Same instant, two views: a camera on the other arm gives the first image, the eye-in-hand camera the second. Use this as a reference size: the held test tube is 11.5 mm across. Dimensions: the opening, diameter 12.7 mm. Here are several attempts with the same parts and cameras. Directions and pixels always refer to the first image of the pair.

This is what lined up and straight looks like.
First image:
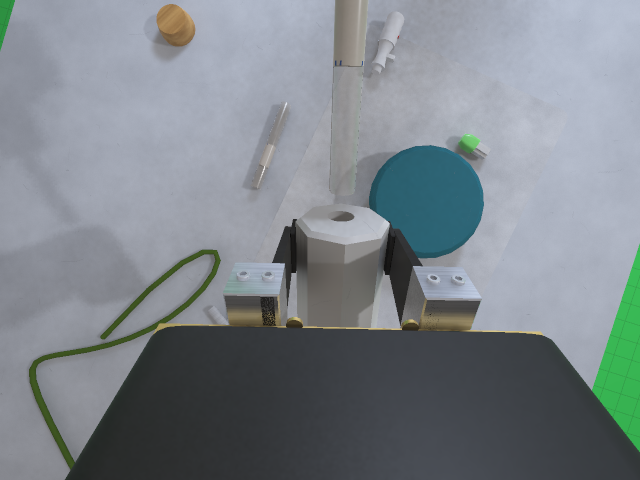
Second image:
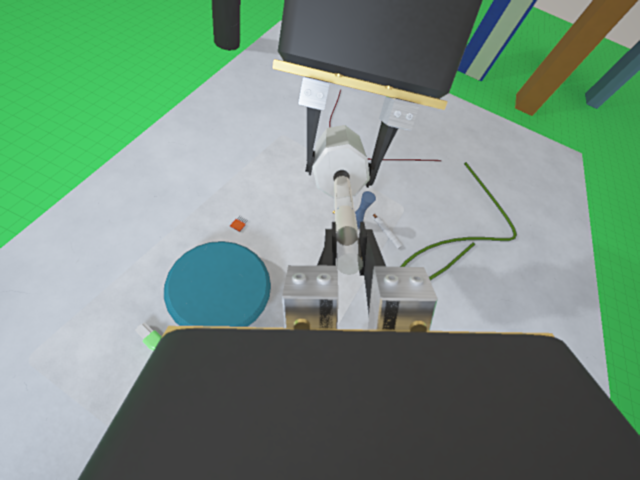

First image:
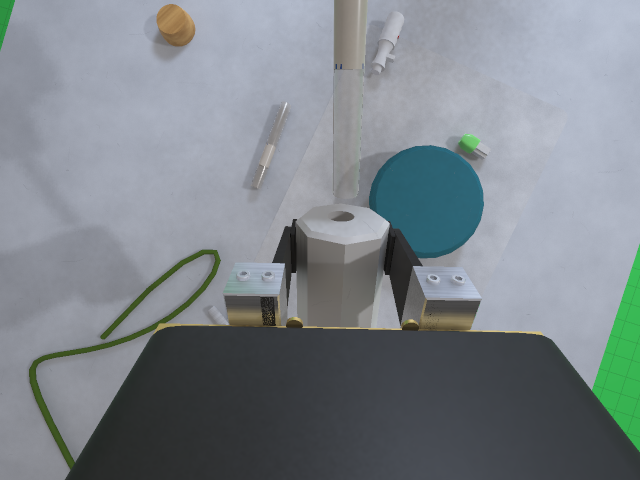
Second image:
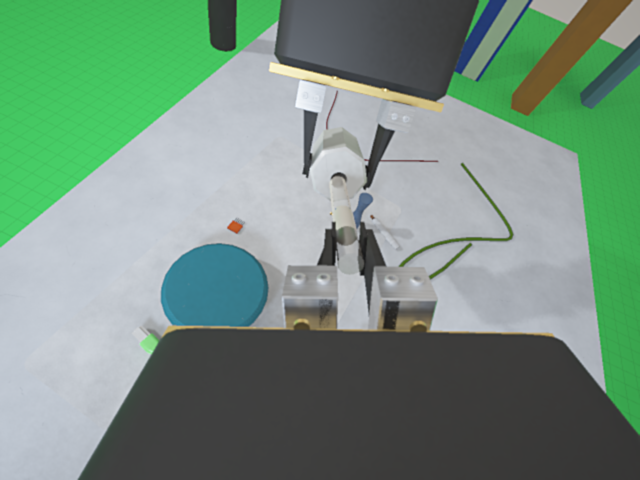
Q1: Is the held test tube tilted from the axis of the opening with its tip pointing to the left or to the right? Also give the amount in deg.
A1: 2° right
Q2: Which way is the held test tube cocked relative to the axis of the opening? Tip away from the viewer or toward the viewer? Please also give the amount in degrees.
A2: 1° away
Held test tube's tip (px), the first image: (345,194)
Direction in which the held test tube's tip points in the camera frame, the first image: [0.01, 0.89, 0.46]
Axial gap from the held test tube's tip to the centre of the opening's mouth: 11 mm

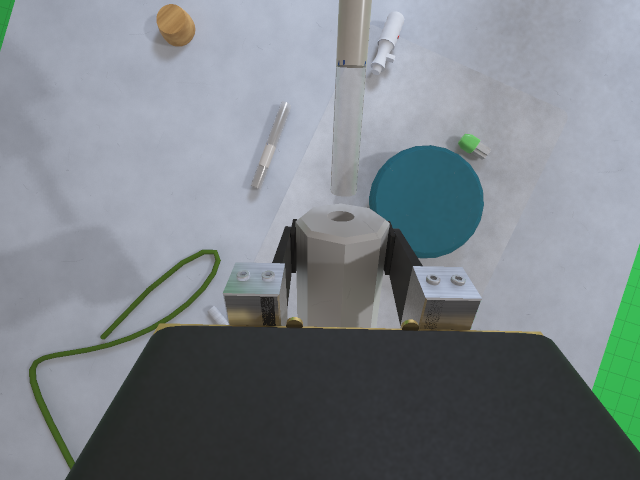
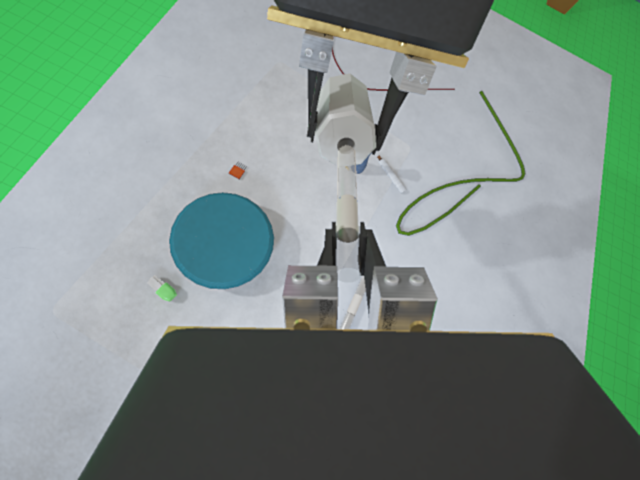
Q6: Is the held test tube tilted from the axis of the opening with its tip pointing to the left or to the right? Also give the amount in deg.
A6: 1° left
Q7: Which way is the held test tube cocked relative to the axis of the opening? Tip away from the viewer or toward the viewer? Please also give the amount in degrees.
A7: 3° toward
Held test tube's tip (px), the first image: (343,193)
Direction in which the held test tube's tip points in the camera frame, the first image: [-0.03, 0.91, 0.41]
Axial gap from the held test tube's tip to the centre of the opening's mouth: 12 mm

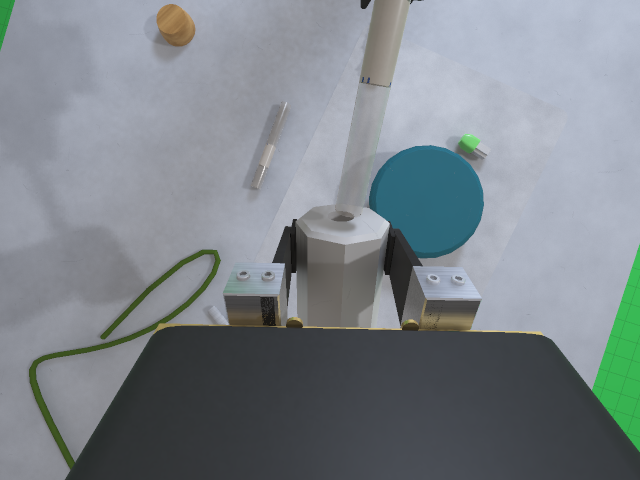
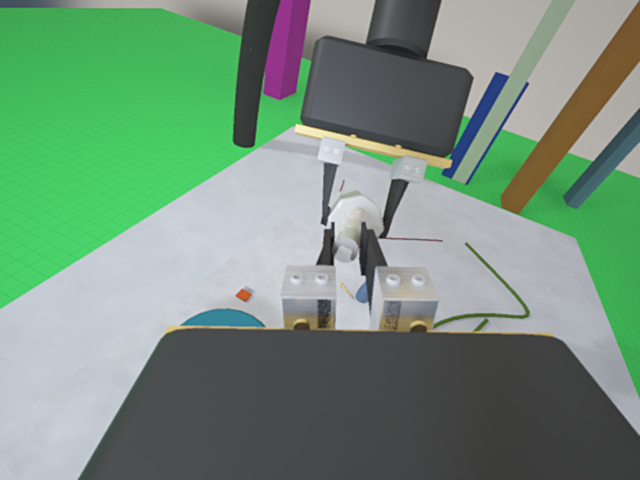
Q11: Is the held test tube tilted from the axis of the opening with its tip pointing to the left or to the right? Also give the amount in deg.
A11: 8° left
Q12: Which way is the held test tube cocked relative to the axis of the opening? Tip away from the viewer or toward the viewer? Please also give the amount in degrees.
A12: 3° toward
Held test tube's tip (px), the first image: (348,212)
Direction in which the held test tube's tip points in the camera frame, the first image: [-0.16, 0.89, 0.42]
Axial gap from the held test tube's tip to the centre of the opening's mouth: 6 mm
